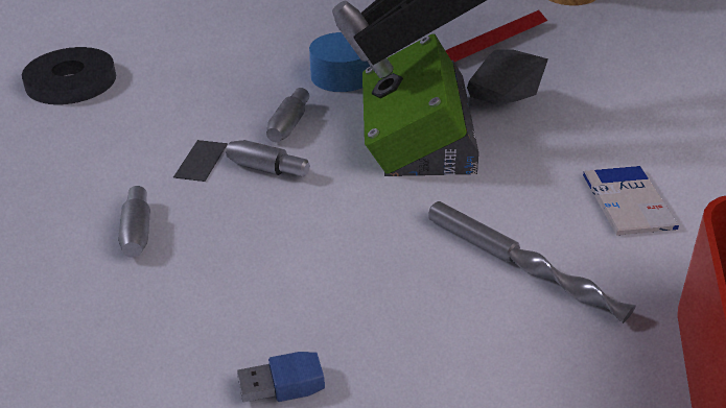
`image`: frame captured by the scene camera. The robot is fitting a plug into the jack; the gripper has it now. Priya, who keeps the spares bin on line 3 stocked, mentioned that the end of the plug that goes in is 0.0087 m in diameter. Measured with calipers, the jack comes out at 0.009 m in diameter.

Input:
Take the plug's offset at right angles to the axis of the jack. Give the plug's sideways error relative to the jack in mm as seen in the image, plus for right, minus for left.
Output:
+3.3 mm

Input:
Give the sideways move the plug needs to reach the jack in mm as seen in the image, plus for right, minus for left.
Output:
-3.3 mm

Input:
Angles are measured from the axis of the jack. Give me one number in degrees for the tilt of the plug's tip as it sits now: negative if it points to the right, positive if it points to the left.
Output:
-2°

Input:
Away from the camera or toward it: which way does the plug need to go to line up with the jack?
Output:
away

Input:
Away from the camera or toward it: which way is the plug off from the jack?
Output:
toward
